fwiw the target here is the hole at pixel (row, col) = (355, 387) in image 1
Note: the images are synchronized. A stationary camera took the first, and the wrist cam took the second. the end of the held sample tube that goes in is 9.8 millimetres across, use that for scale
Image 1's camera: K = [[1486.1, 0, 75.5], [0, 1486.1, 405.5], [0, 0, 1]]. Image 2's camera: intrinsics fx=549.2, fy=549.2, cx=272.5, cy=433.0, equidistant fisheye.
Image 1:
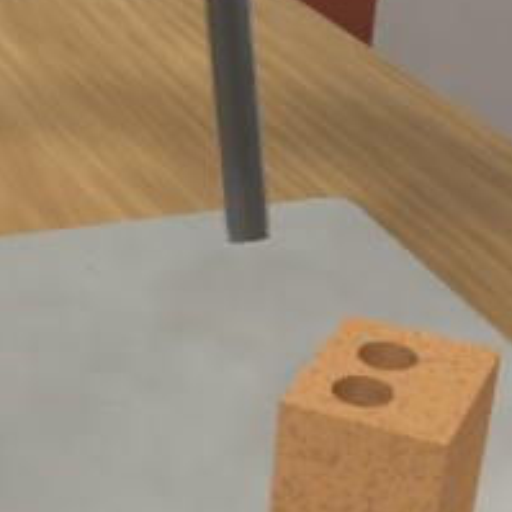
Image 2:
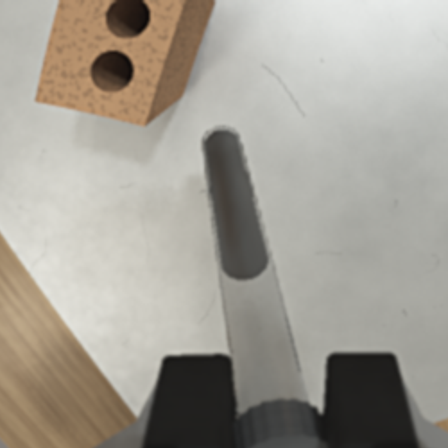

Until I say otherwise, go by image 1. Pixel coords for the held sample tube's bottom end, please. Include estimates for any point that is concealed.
(248, 238)

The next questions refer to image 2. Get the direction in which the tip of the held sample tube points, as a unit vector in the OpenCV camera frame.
[-0.15, -0.81, 0.56]

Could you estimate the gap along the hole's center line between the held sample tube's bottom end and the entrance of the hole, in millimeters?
15.3

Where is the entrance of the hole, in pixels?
(111, 71)

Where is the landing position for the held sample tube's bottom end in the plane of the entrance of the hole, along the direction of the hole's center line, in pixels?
(226, 130)

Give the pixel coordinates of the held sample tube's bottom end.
(221, 141)

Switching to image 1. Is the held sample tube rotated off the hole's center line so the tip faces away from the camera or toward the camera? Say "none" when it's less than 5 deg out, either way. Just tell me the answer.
toward

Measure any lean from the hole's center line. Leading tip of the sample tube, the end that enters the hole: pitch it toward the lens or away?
Away

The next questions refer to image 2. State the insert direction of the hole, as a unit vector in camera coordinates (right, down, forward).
[0.00, -0.67, 0.74]

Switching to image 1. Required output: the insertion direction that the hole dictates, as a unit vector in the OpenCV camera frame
[0.00, 0.85, 0.52]

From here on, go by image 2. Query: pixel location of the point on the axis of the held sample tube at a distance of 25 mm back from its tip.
(230, 190)

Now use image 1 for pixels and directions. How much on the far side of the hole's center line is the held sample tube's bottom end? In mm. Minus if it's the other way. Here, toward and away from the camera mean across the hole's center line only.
17.9

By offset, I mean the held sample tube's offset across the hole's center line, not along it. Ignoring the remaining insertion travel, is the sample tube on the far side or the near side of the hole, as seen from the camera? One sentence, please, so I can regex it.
It is on the far side.

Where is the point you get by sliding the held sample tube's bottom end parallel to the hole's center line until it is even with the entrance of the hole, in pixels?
(243, 302)

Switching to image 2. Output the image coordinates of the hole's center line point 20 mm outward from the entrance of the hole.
(89, 78)

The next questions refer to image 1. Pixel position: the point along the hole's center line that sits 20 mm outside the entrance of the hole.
(399, 267)

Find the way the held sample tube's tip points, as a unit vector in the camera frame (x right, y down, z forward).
[0.12, 0.95, 0.29]

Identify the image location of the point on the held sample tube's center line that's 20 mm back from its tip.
(239, 143)

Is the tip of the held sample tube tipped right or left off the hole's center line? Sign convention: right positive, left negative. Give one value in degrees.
9.7
